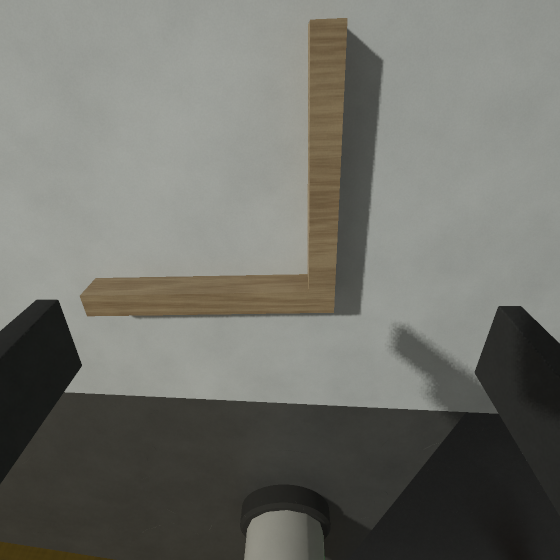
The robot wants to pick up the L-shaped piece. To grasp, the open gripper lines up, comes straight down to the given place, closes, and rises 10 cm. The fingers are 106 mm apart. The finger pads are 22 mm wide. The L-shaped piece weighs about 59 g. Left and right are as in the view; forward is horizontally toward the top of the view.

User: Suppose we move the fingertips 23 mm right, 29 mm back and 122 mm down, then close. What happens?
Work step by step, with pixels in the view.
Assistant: Open fingertips: [231, 241] and [415, 243]
Their height above the table: 13 mm
Way in: clear.
The fingers overlap it by 8 mm from their tips.
Width at the pads: 15 mm
Once gripped, the pads press on it head-on.
Weight: about 59 g
Center of mass: [257, 244], 37 mm horizontally from the middle of where it's gripped
The pads can hold that.
Answer: It's held firmly, and lifts cleanly.

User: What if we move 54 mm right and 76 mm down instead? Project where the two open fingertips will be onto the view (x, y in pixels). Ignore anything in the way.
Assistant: [283, 225] and [531, 227]

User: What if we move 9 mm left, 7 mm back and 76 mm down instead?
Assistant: [143, 238] and [382, 241]

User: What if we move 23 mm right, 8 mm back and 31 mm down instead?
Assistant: [191, 297] and [506, 301]
